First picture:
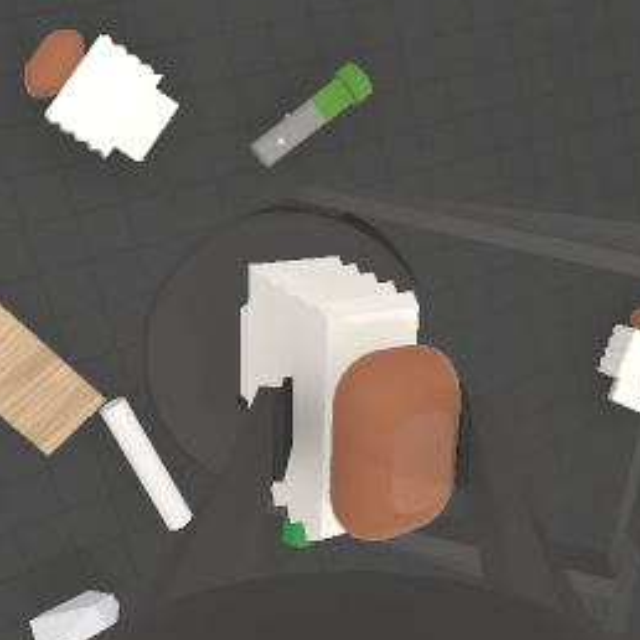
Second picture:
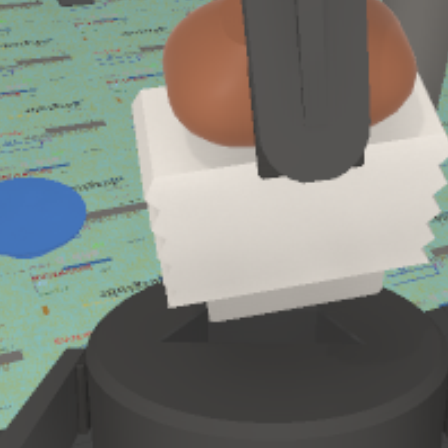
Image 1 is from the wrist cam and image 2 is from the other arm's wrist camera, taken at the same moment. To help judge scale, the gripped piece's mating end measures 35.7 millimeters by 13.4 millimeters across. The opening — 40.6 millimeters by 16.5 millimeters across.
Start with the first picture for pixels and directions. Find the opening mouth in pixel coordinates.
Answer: [276, 363]
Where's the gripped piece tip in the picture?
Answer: [265, 346]
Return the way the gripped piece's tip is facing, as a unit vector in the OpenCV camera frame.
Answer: [-0.55, -0.25, 0.80]
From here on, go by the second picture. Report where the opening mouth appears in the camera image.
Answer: [261, 323]
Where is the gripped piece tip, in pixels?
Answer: [289, 282]
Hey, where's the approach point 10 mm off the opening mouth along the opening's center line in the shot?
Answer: [262, 279]
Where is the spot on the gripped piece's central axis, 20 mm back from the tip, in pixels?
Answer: [289, 223]
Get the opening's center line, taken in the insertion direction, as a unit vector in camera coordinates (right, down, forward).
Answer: [-0.02, 0.93, 0.36]
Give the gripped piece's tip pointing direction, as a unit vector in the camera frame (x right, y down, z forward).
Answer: [0.01, 0.60, 0.80]
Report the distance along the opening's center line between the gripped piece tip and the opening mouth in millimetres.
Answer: 8 mm
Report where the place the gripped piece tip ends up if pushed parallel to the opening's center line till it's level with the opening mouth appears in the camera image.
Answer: [289, 317]
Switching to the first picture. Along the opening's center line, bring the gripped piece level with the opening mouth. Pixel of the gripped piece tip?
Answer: [269, 339]
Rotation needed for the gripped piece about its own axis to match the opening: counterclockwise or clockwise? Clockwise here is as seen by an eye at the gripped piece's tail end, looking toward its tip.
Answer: clockwise
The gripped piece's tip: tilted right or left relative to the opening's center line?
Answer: left
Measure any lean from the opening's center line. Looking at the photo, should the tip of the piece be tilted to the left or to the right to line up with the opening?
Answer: To the right.
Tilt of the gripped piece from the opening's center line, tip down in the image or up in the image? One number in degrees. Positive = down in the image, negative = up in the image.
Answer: -8
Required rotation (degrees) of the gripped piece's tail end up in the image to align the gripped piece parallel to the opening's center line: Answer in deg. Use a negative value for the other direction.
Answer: 8
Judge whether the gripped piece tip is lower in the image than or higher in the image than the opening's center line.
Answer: higher
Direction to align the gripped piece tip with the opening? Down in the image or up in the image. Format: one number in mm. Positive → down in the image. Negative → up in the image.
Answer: 6
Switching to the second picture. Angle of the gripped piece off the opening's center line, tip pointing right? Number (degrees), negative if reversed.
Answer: 2
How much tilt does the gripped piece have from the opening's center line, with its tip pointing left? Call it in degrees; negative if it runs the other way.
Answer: -2
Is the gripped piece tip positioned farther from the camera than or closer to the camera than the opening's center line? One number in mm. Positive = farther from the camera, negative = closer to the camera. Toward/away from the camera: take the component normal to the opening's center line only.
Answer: 3
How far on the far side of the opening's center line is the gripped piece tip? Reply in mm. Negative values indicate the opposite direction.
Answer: 3
